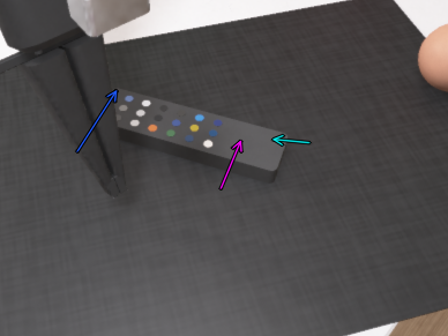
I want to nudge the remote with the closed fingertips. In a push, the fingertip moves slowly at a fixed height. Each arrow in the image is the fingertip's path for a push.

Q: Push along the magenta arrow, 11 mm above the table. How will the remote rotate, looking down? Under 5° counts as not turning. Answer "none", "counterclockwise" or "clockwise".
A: counterclockwise
